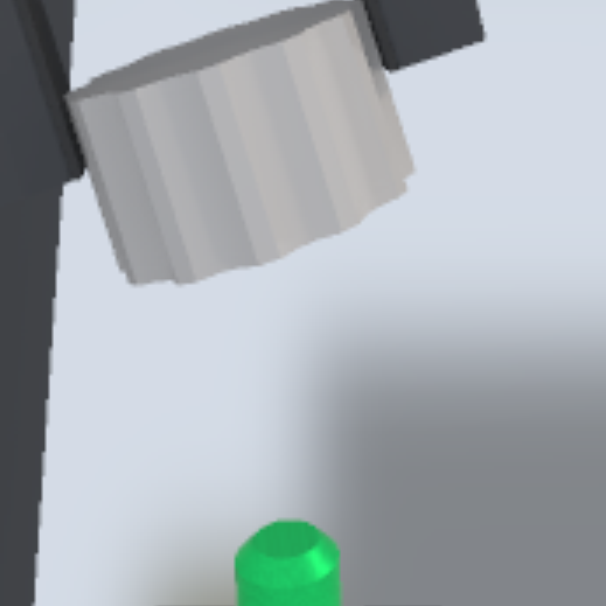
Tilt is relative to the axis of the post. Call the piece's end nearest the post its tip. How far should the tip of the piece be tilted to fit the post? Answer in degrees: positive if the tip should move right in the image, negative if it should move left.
-14.9°

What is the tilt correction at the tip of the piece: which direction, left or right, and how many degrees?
Left, 14.9°

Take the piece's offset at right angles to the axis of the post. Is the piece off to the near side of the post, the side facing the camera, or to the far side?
far

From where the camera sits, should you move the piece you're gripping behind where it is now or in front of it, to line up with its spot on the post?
In front

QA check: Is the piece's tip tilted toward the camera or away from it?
The tip is tilted 4.0° toward the camera.

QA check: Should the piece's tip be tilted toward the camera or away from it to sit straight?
The tip should be tilted 4.0° away from the camera.

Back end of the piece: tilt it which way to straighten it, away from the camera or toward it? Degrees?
Toward the camera, 4.0°
